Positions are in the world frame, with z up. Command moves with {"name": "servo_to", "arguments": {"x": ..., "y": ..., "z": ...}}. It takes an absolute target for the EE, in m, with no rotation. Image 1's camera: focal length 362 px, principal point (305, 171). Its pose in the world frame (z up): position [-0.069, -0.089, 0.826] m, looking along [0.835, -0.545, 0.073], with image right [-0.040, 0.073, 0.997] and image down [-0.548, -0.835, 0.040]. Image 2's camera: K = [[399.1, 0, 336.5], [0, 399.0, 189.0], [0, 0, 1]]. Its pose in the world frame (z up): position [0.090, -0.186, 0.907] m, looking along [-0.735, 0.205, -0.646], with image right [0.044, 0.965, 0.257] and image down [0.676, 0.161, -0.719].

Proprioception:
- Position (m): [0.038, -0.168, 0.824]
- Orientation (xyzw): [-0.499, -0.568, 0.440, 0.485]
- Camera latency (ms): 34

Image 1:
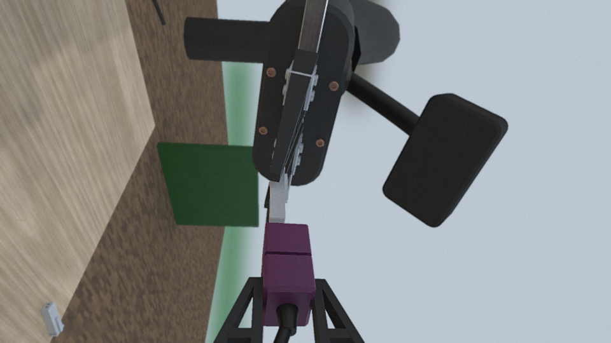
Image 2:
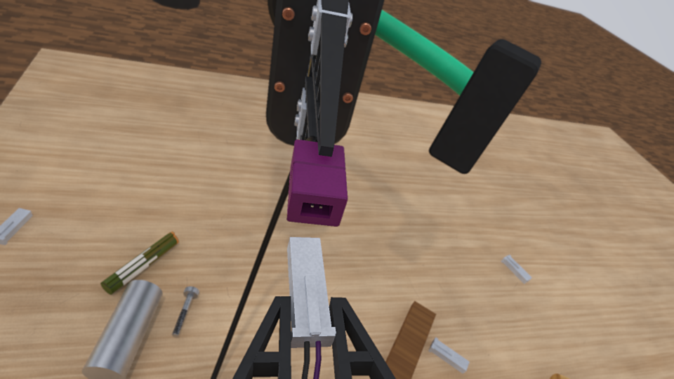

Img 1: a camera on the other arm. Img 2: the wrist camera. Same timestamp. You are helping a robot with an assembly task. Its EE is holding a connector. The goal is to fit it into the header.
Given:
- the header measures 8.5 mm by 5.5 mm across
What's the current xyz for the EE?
[0.038, -0.168, 0.824]

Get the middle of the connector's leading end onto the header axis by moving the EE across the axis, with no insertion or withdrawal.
{"name": "servo_to", "arguments": {"x": 0.038, "y": -0.165, "z": 0.826}}
